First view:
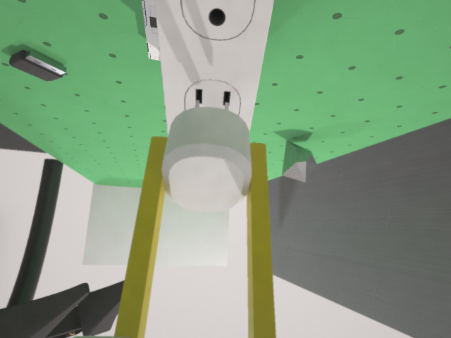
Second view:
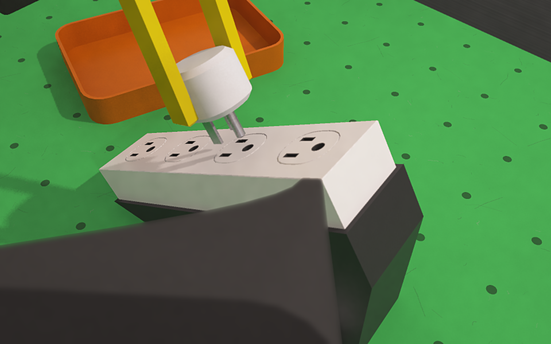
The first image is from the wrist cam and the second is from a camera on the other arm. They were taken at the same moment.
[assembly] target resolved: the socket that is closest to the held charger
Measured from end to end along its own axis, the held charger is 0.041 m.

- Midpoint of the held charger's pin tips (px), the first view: [211, 116]
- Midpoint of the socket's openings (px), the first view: [212, 106]
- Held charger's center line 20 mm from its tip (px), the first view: [209, 146]
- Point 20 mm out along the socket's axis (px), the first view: [210, 135]
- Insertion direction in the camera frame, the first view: [0.00, -0.75, 0.66]
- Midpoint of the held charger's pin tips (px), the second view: [233, 136]
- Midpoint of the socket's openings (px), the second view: [240, 147]
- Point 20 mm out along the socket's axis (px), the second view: [221, 113]
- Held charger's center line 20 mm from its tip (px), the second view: [214, 101]
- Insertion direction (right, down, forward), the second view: [0.41, 0.81, 0.41]
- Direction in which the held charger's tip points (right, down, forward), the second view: [0.42, 0.81, 0.42]
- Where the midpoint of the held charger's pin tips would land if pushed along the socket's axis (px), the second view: [240, 148]
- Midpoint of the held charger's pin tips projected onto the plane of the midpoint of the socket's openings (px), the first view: [212, 106]
